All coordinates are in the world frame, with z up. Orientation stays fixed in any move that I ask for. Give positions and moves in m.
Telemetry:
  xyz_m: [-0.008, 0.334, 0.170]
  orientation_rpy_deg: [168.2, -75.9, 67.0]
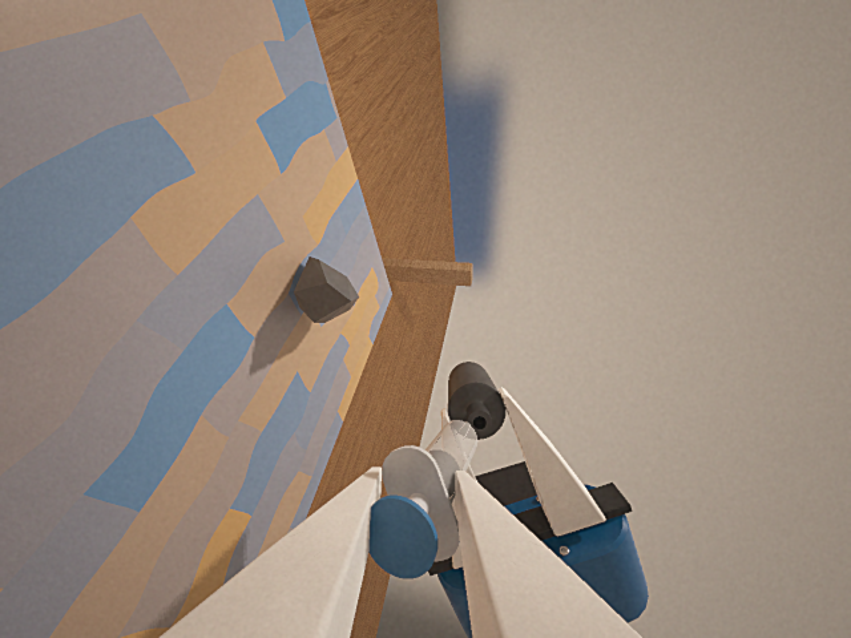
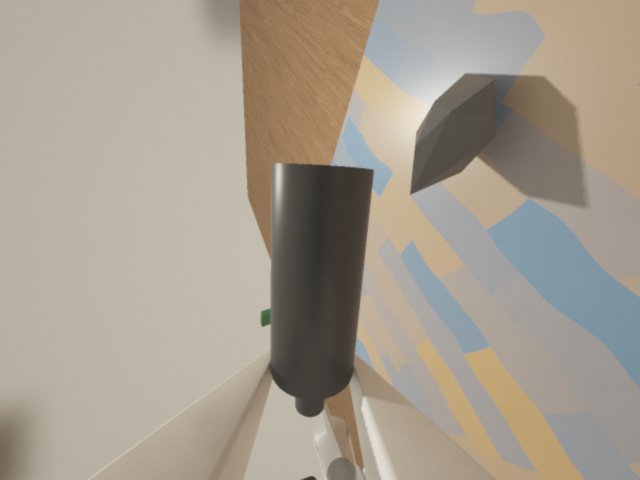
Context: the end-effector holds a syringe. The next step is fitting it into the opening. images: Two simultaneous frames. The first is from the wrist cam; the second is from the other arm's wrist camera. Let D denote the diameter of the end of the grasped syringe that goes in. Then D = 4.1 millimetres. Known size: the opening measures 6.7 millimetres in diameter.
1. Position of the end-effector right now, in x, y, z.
[-0.008, 0.334, 0.170]

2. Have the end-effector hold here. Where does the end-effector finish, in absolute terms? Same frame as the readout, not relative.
[-0.008, 0.334, 0.170]
